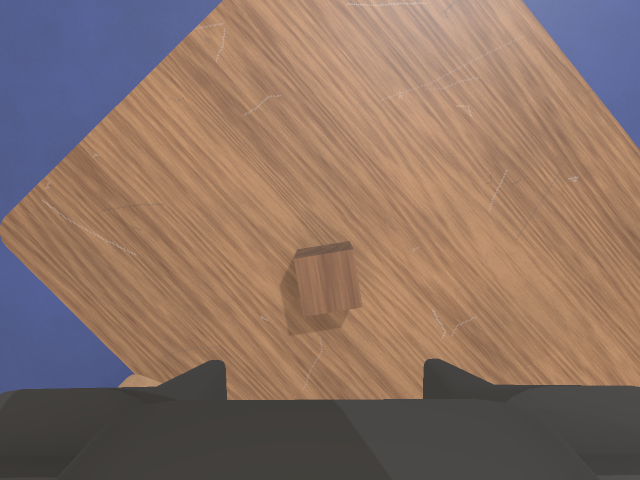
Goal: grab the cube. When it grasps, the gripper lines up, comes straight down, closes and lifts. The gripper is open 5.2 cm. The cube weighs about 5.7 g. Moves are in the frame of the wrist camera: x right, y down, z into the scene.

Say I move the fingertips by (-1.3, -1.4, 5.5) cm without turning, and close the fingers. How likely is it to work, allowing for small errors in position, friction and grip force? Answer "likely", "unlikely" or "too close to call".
too close to call

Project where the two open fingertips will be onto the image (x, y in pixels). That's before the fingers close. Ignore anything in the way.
(223, 301) and (355, 300)

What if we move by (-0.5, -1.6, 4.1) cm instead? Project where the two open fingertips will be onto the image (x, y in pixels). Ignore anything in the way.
(238, 301) and (382, 300)

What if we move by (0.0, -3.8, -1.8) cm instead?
(208, 242) and (443, 240)
